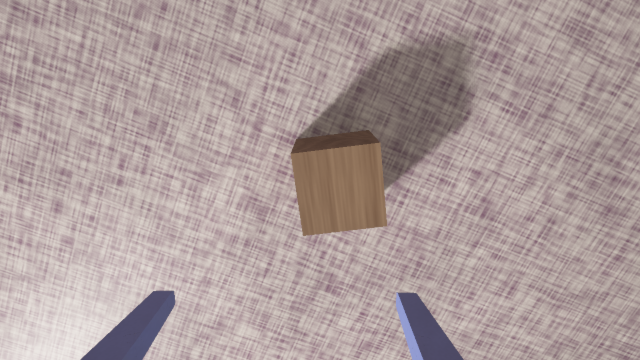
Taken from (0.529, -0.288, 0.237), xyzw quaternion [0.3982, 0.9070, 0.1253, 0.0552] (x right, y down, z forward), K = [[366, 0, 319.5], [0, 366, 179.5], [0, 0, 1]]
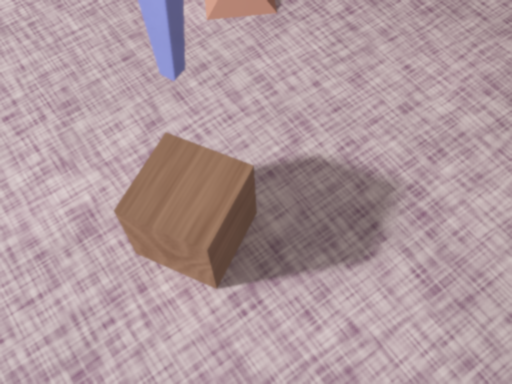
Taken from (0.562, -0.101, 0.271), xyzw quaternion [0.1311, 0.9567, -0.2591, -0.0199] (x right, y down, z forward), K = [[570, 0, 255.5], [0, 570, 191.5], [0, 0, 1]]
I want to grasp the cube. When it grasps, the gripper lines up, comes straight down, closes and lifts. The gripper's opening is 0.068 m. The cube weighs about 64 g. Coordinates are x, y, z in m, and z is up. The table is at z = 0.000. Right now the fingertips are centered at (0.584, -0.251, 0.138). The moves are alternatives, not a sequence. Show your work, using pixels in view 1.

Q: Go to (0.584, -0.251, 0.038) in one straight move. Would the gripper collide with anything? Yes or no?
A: Path of the gripper's tip: (285, 297) to (301, 195)
Height above the table: 0.138 m to 0.038 m
After 0.091 m, a finger hits the cube at (371, 197).
Answer: Yes

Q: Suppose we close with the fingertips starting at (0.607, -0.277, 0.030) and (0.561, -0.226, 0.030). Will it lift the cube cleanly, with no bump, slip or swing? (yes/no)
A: Open fingertips: (244, 191) and (359, 192)
Their height above the table: 0.030 m
Way in: a finger hits the cube at (371, 197).
Answer: no

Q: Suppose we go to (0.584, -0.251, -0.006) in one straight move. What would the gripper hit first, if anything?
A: Path of the gripper's tip: (285, 297) to (304, 175)
Height above the table: 0.138 m to -0.006 m
After 0.091 m, a finger hits the cube at (371, 197).
Answer: The cube

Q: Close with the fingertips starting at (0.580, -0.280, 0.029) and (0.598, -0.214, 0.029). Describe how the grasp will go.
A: Open fingertips: (270, 154) and (332, 245)
Their height above the table: 0.029 m
Way in: clear.
The fingers overlap it by 0.019 m from their tips.
They meet a corner or a slope.
That's too steep for friction to hold.
Answer: It slips out as the fingers close.

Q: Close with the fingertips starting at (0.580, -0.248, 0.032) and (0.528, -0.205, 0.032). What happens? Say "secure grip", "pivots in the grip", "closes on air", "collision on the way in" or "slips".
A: Open fingertips: (311, 191) and (427, 175)
Their height above the table: 0.032 m
Way in: a finger hits the cube at (302, 204).
Answer: collision on the way in

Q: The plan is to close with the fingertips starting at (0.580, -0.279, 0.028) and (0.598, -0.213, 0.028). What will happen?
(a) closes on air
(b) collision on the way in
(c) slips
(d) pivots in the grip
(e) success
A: Open fingertips: (271, 154) and (333, 245)
Their height above the table: 0.028 m
Way in: clear.
The fingers overlap it by 0.020 m from their tips.
They meet a corner or a slope.
That's too steep for friction to hold.
Answer: c

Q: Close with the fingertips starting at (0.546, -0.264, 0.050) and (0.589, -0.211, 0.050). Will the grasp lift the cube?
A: Open fingertips: (332, 135) and (349, 254)
Their height above the table: 0.050 m
Way in: clear.
Between the pads: nothing. They close 0.003 m short of it.
Answer: No
